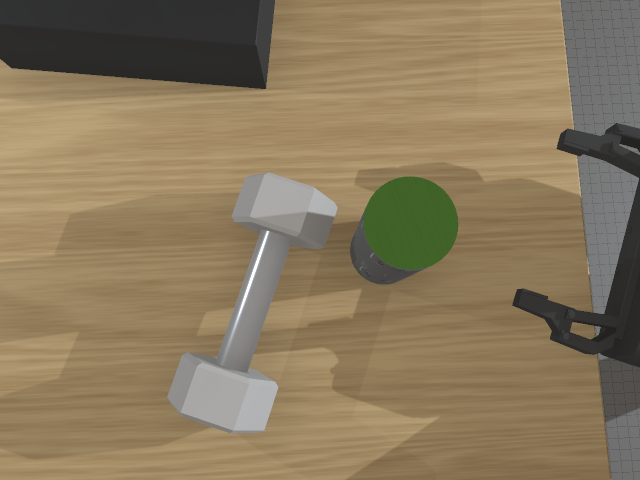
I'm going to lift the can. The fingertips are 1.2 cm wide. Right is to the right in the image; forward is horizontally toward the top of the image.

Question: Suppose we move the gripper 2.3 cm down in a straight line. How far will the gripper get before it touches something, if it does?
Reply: All the way
